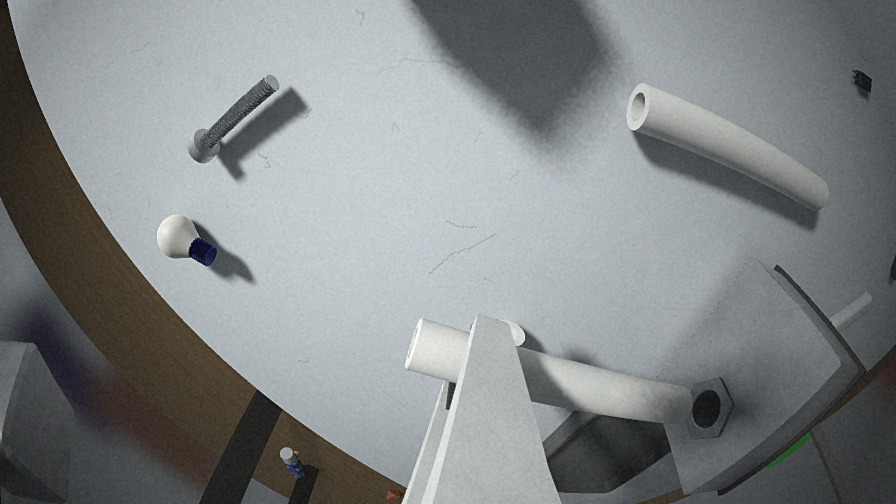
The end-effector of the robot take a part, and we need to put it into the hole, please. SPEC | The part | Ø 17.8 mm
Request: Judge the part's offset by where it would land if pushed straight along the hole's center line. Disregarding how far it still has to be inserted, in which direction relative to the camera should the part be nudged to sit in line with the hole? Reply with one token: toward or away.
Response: away

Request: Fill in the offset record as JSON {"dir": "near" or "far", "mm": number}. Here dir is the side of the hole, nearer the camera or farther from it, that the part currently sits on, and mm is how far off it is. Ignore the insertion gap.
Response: {"dir": "near", "mm": 2}

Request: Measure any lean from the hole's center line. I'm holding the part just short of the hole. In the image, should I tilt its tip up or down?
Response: Up

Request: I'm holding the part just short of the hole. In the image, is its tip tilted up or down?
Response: Down

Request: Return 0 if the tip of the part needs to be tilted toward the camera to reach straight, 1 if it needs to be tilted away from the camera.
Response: 0

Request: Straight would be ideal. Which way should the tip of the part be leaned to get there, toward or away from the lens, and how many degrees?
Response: Toward the lens, 1.8°
